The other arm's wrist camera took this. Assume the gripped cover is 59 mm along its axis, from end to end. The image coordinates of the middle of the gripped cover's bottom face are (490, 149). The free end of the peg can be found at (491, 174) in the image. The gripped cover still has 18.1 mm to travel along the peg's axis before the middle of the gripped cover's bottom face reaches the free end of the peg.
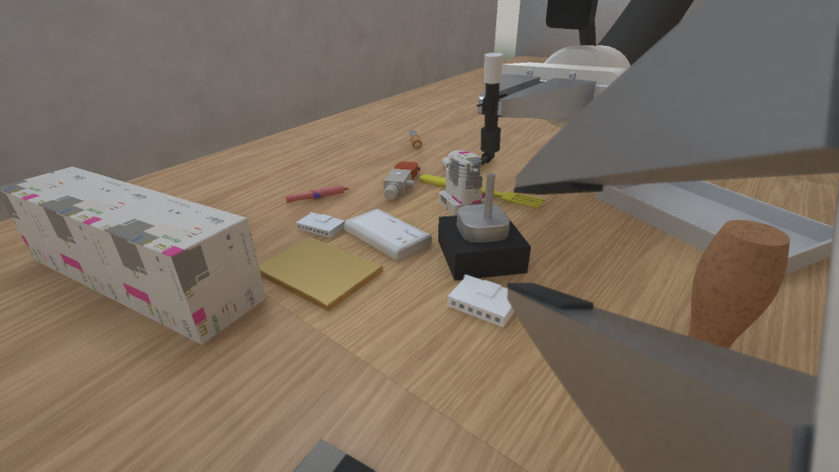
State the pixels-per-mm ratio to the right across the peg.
1.5

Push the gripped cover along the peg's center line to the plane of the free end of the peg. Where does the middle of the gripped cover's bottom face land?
(488, 175)

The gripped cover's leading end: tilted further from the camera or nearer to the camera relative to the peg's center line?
further

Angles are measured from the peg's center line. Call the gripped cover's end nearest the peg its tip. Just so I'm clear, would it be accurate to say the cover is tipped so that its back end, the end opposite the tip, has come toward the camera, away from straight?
Yes

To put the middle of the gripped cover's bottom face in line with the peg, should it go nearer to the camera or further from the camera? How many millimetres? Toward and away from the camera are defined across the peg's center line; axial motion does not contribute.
further, 1 mm
